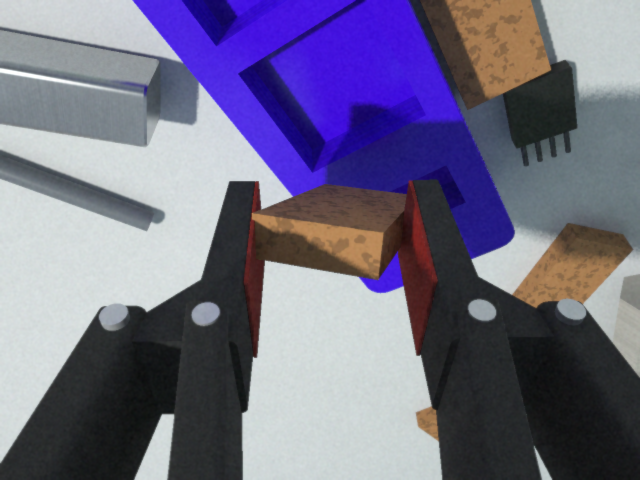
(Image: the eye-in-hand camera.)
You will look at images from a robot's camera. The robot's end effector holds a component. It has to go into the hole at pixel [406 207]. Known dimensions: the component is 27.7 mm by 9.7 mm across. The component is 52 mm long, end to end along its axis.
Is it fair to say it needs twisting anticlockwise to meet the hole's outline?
Yes
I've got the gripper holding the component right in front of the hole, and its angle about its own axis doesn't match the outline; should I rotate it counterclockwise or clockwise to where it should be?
Rotate it 31.5° counterclockwise.
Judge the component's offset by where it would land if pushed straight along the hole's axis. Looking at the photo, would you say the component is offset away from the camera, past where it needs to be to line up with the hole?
No
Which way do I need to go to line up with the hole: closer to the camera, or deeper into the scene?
Deeper into the scene.
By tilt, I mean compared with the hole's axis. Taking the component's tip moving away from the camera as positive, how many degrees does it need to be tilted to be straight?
-32.9°
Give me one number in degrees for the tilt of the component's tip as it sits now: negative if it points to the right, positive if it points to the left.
-11.6°
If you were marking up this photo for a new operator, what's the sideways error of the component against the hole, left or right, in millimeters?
Left, 11 mm
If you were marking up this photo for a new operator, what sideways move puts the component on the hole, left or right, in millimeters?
Right, 11 mm
